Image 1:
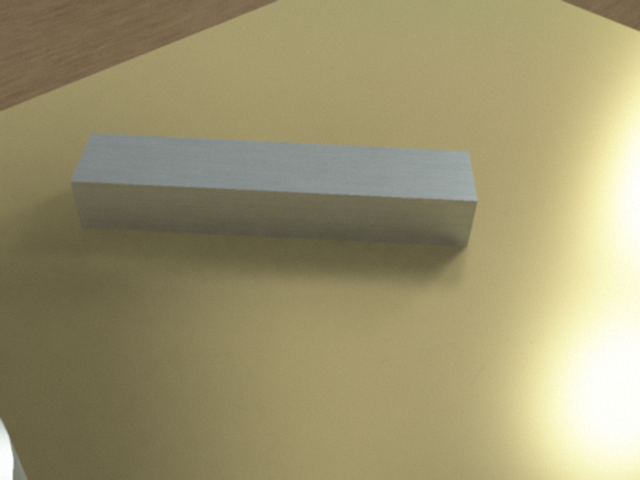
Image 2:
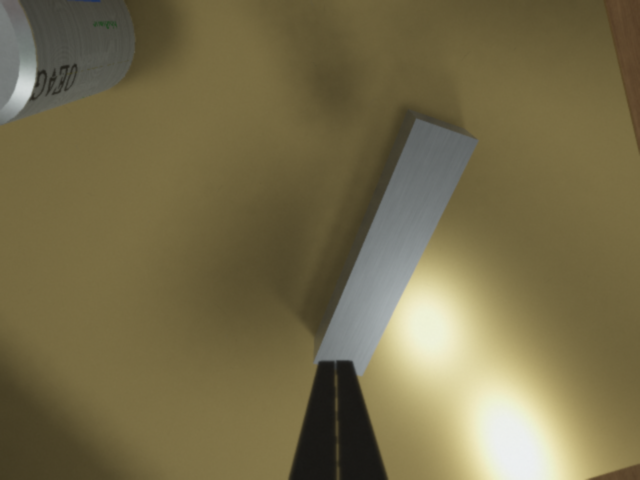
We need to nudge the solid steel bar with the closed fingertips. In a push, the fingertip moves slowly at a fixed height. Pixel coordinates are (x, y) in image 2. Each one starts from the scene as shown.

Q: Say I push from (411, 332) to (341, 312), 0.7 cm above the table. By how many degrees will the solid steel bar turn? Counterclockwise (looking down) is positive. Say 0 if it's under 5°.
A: -18

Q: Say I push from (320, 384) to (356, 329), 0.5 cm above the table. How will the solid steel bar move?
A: It slides along with almost no turn.

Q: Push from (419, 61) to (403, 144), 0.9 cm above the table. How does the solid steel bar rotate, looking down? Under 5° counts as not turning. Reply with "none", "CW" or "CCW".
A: none
